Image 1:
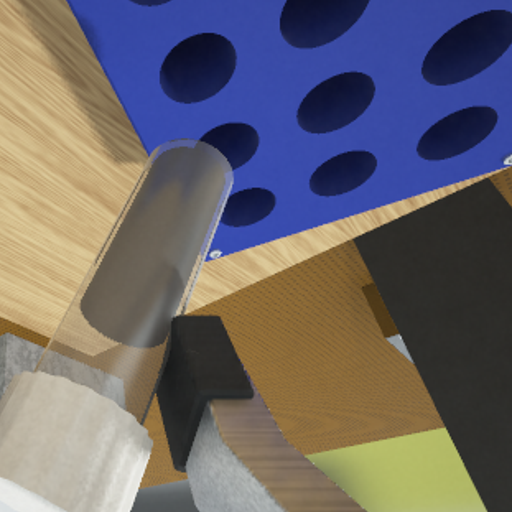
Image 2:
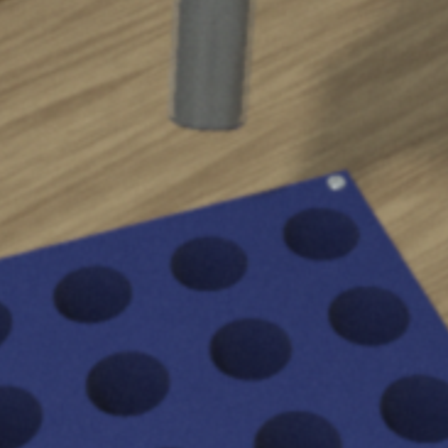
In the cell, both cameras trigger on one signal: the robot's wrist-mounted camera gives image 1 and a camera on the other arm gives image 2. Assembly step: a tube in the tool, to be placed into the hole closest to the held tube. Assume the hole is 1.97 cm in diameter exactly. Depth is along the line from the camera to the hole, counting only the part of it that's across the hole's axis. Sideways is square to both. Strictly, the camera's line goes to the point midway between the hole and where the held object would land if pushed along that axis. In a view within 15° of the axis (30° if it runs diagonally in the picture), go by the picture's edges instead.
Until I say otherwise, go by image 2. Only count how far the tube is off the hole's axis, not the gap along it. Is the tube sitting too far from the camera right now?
Yes
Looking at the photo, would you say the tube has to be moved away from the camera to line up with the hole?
No
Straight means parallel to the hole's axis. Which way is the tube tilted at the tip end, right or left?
Left
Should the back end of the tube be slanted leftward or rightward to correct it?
It should be slanted leftward.
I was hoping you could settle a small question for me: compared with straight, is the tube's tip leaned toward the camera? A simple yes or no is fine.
Yes
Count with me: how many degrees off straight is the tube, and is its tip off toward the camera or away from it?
26 degrees, toward the camera.
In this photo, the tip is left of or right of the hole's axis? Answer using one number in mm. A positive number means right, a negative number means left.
0.9
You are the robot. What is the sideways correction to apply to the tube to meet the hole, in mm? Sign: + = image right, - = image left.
-0.9 mm
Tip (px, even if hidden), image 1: (189, 173)
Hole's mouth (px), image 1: (197, 70)
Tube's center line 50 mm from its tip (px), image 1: (104, 360)
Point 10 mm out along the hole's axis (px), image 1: (204, 92)
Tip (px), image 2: (207, 122)
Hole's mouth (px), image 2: (208, 263)
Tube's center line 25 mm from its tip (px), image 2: (213, 15)
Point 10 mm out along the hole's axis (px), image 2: (207, 234)
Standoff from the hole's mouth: 38.2 mm
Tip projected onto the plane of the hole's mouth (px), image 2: (211, 239)
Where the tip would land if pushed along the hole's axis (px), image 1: (163, 74)
